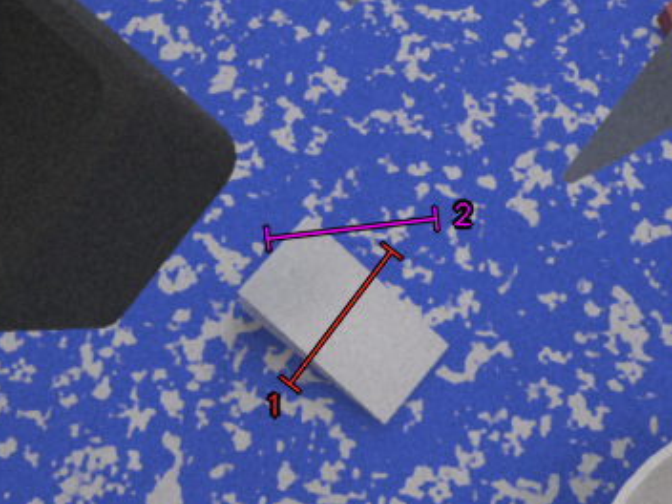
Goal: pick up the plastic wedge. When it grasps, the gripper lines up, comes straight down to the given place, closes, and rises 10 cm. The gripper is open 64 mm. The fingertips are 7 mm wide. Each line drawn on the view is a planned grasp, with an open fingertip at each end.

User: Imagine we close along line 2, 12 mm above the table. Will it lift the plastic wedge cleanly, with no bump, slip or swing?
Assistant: No.
